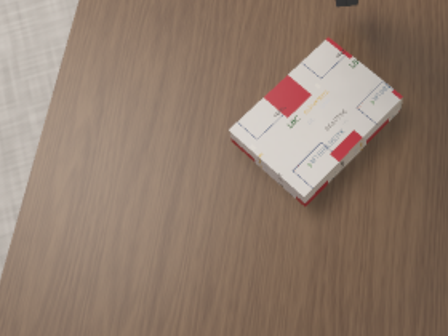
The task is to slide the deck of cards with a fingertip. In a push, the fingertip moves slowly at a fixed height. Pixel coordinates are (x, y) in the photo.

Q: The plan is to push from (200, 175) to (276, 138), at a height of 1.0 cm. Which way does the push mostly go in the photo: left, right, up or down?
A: right

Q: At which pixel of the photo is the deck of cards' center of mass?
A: (317, 119)

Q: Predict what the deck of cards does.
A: It slides along with almost no turn.
